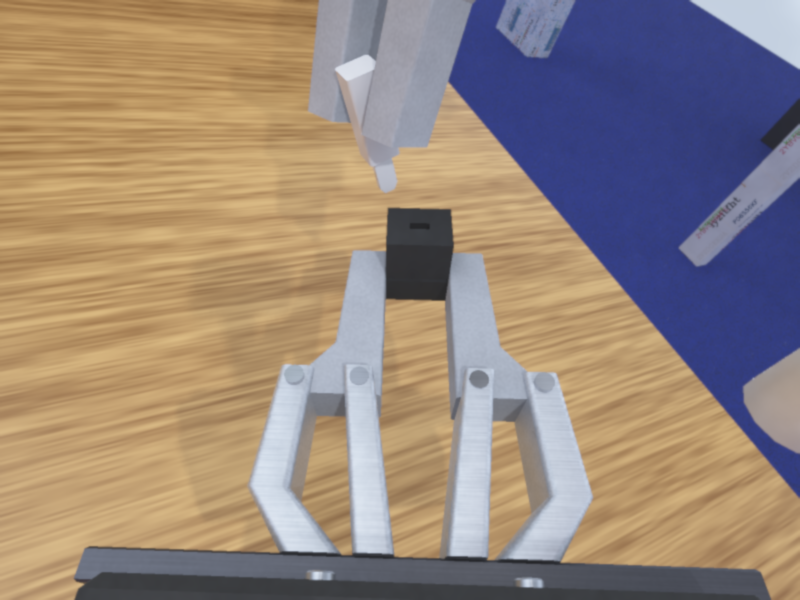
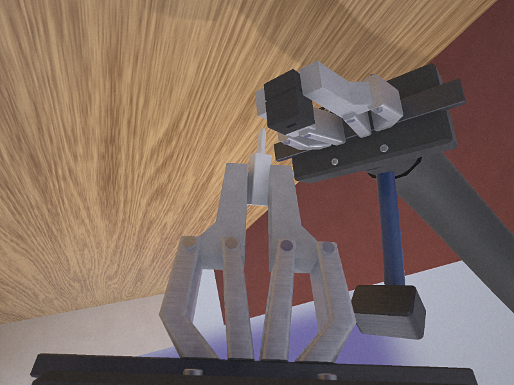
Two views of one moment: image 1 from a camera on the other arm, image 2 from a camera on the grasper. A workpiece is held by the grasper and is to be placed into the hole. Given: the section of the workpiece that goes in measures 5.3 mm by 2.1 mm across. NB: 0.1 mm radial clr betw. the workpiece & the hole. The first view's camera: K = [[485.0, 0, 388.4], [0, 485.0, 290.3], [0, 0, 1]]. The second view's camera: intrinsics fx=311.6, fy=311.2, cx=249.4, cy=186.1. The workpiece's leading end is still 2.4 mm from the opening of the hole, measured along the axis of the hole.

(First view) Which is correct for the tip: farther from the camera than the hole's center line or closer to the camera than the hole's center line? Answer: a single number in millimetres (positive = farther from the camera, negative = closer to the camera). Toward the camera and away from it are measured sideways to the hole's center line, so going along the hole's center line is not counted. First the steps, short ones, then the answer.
The first view: tip at [389, 189], hole at [419, 226]
The second view: tip at [262, 129], hole at [291, 125]
Let g be the gap along the axis, d the offset away from the first view's camera, and s the offset to the right in the first view
s ≈ -8.7 mm
In the first view it looks 9.4 mm out along the axis: 0.73 g + 0.68 d + 0.03 s = 9.4
In the second view it looks -0.1 mm out along the axis: 0.92 g - 0.34 d - 0.2 s = -0.1
Solving: g = 2.3 mm, d = 11.7 mm
Final answer: 11.7
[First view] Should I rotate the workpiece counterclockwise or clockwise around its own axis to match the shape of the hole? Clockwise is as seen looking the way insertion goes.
clockwise
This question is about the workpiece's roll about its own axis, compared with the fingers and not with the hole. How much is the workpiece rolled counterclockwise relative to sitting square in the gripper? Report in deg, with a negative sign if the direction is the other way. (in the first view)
-20
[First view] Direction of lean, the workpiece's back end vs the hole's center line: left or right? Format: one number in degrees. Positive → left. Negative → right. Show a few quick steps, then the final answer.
Tip at [389, 189]
30 mm back along its center line: [363, 89]
If it were straight, that would be at [390, 86]
The difference has a component of 27.1 px left
At about 4.32 px/mm, that's 27.1 / 4.32 = 6.3 mm
Its back end leans asin(6.3 / 30) = 12° that way, so its tip points right
Final answer: 12
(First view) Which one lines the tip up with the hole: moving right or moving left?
right
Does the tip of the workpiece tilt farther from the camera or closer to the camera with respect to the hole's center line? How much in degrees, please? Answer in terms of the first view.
farther, 1°
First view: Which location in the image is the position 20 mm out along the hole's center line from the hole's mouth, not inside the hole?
[424, 163]
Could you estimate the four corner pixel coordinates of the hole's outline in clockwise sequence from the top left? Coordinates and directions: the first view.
[409, 222], [429, 223], [430, 229], [409, 228]
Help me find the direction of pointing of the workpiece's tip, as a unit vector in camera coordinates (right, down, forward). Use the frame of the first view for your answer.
[0.20, 0.62, 0.76]
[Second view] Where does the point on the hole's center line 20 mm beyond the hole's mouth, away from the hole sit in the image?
[295, 165]
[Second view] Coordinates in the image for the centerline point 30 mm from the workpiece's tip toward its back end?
[257, 193]
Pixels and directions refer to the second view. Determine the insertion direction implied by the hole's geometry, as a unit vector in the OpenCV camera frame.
[-0.07, -0.97, 0.23]
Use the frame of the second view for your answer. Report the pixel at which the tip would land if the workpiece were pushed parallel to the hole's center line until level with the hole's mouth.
[262, 124]
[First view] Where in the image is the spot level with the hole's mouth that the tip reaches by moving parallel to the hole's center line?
[389, 196]
